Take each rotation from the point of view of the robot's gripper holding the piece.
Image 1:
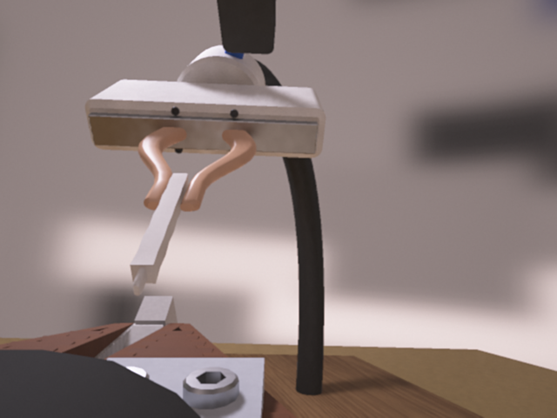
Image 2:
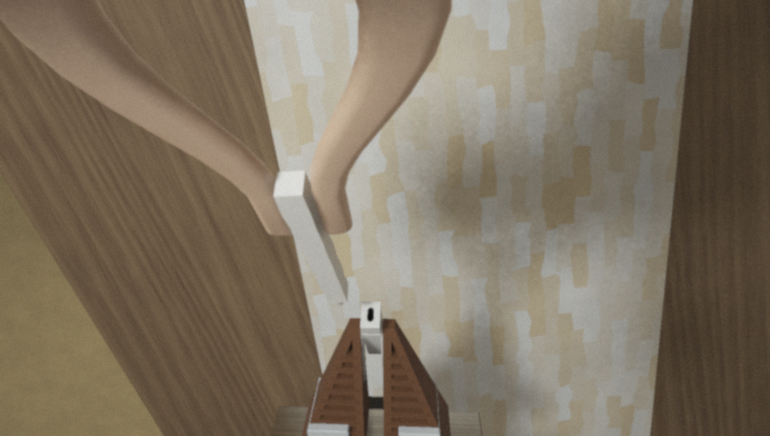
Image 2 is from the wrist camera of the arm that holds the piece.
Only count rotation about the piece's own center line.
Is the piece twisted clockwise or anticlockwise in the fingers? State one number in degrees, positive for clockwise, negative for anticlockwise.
0
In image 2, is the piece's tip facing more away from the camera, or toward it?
Away
